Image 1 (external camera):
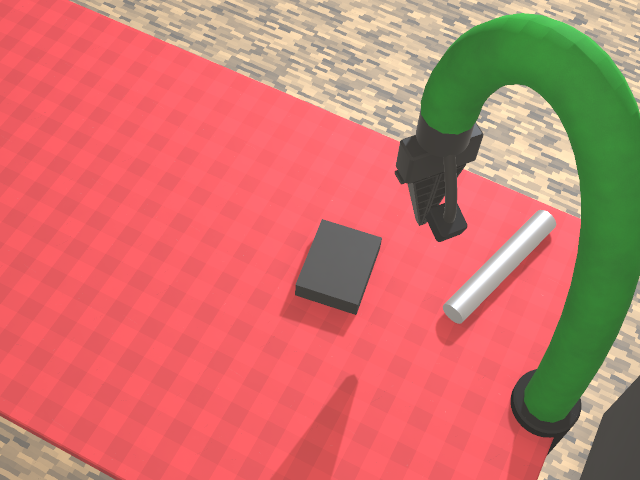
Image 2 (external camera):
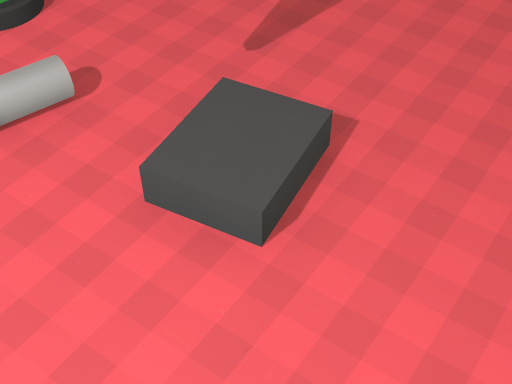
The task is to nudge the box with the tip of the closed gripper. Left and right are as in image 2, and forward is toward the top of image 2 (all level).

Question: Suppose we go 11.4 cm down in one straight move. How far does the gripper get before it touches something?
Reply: All the way
